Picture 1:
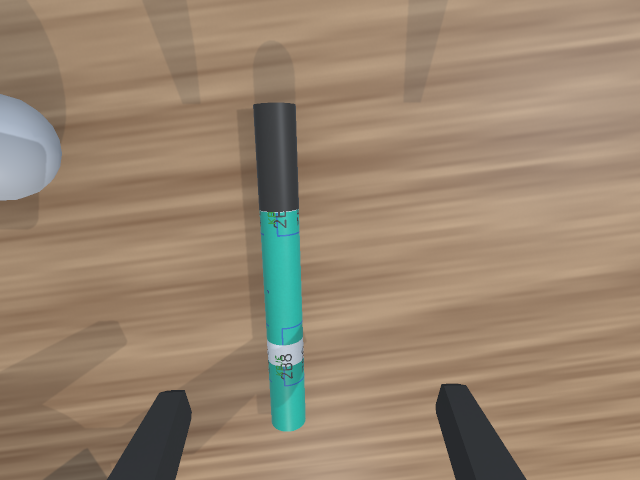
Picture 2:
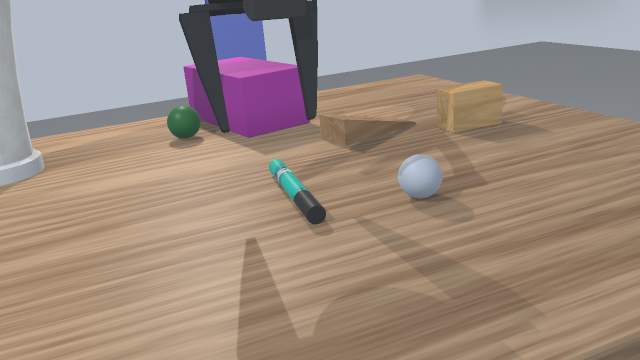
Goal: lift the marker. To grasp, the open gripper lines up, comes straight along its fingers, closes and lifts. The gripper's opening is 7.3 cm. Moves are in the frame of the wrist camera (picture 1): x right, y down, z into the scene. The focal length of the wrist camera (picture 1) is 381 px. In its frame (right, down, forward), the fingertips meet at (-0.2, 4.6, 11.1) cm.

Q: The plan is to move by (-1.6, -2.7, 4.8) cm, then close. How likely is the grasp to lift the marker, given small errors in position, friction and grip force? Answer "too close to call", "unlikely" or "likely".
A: too close to call

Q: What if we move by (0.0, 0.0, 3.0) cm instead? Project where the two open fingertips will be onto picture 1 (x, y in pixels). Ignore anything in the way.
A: (216, 366) and (413, 362)

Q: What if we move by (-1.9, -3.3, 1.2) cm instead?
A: (142, 281) and (369, 277)

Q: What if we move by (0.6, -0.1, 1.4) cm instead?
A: (221, 381) and (443, 376)

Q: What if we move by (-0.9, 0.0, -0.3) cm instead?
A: (153, 405) and (410, 399)

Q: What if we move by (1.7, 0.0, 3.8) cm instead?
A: (266, 360) and (452, 356)
